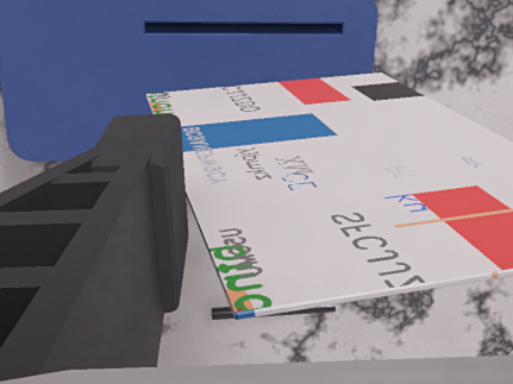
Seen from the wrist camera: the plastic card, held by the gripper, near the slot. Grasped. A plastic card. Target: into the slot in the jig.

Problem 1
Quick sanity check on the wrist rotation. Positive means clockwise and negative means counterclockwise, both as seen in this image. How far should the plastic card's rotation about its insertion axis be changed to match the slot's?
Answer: 3°
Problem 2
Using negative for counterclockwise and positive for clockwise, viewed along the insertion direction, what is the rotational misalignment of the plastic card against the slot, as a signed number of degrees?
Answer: -3°
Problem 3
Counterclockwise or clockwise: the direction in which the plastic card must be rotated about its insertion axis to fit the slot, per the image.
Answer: clockwise
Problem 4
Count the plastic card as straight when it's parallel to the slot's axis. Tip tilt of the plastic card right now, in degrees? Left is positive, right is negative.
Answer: +7°
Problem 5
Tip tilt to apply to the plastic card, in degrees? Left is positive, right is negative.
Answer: -7°
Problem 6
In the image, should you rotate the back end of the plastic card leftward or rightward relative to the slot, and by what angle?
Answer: Leftward, 7°
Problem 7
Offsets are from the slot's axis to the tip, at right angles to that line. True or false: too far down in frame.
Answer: True
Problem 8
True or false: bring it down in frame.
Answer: False
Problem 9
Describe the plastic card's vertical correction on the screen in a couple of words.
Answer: Move it up
